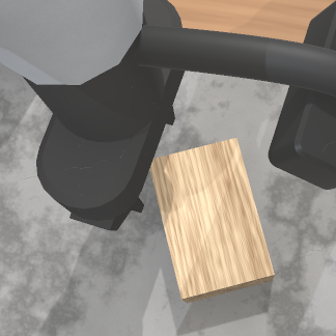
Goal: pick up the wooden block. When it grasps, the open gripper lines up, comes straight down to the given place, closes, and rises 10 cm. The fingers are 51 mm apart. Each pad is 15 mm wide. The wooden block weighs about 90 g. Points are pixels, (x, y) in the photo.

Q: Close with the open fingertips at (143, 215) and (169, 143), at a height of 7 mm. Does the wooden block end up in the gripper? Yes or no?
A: No
